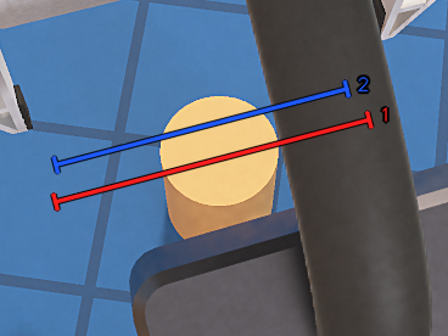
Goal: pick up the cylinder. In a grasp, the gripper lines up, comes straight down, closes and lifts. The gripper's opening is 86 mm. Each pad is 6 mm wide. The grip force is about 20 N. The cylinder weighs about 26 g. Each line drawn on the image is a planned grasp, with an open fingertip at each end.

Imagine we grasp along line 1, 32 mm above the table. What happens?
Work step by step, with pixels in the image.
Open fingertips: (55, 201) and (369, 119)
Way in: clear.
The fingers overlap it by 8 mm from their tips.
Width at the pads: 29 mm
Once gripped, the pads press on it head-on.
Weight: about 26 g
Center of mass: (219, 177), 1 mm horizontally from the middle of where it's gripped
The pads can hold that.
Answer: It's held firmly, and lifts cleanly.
